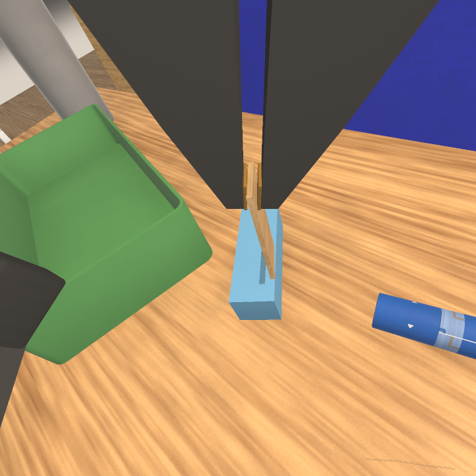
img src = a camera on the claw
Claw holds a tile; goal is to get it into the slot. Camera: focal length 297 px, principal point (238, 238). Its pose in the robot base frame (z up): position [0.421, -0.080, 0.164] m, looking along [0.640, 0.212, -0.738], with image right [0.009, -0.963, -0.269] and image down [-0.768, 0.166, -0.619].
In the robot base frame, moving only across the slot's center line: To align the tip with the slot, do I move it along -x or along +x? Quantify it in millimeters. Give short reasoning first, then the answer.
Move right ≈ -5.9 mm, along [0.22, -0.97, 0.00]
Move to the far side ≈ 7.7 mm, along [0.97, 0.22, 0.00]
x: -5.9 × 0.22 + 7.7 × 0.97 = 6.2 mm
So: 6.2 mm +x
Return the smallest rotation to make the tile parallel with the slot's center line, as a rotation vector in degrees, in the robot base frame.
[-2, -1, 0]
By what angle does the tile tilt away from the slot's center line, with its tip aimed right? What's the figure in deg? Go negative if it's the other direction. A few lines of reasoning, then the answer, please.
Tip at (272, 261)
50 mm back along its center line: (253, 190)
If it were straight, that would be at (249, 192)
The difference has a component of 3.9 px right
At about 2.47 px/mm, that's 3.9 / 2.47 = 1.6 mm
Its top leans asin(1.6 / 50) = 2° that way, so its tip points left
So: -2
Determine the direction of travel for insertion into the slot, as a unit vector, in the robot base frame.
[0.00, 0.00, -1.00]
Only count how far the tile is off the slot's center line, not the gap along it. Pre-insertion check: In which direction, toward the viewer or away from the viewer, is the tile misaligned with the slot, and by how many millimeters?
Toward the viewer, 7.7 mm
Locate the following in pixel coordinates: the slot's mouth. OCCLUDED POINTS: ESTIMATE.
(262, 266)
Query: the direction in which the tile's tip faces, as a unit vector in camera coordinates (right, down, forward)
[0.24, 0.64, 0.73]
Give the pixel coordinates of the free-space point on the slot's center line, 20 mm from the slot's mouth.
(254, 245)
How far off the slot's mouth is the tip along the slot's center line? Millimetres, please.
12.1 mm
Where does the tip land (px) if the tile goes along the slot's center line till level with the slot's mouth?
(276, 273)
